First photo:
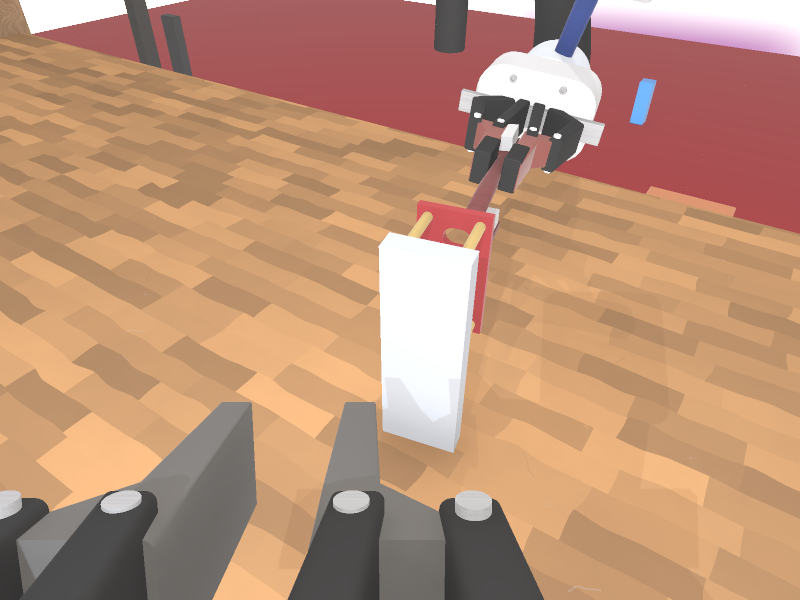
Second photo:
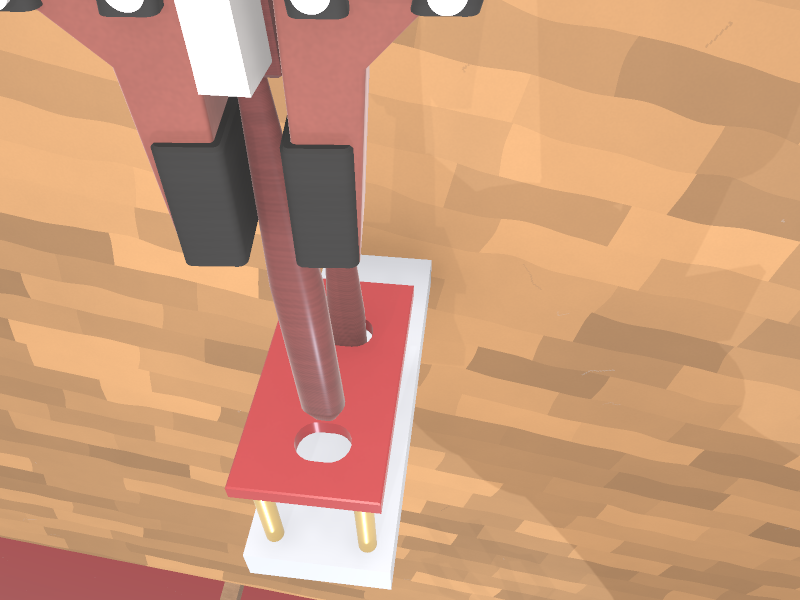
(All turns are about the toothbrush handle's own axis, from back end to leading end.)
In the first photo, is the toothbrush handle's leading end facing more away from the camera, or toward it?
Toward
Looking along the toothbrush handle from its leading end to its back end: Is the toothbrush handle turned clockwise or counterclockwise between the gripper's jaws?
Counterclockwise
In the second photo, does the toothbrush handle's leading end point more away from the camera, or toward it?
Away
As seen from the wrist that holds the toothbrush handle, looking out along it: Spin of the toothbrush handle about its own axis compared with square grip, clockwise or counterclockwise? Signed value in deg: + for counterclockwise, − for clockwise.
-9
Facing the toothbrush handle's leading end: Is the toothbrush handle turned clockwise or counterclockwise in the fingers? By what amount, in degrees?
Counterclockwise, 9°
